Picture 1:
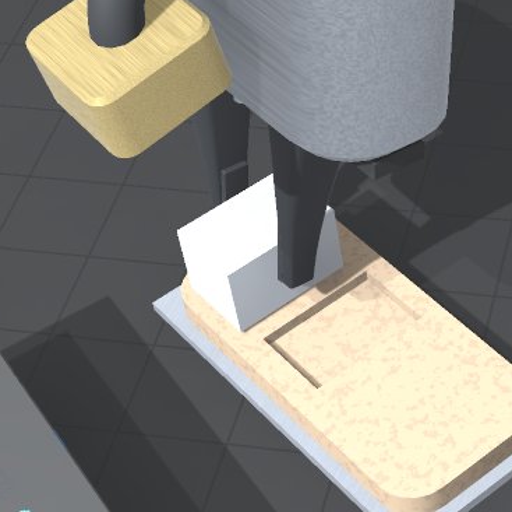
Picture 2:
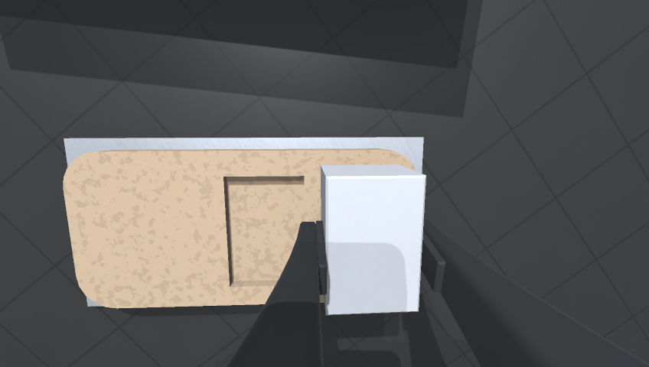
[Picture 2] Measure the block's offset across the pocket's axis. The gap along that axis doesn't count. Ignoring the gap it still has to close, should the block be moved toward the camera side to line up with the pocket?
No
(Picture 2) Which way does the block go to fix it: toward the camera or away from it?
Away from the camera, 3.6 mm.
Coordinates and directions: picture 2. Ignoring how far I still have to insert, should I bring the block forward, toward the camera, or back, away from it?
I should bring it back.
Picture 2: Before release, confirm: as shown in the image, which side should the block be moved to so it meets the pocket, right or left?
Left
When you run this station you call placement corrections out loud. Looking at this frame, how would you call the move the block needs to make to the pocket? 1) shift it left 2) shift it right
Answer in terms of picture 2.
1
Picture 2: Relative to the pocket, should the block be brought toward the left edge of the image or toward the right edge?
It should be brought toward the left edge.
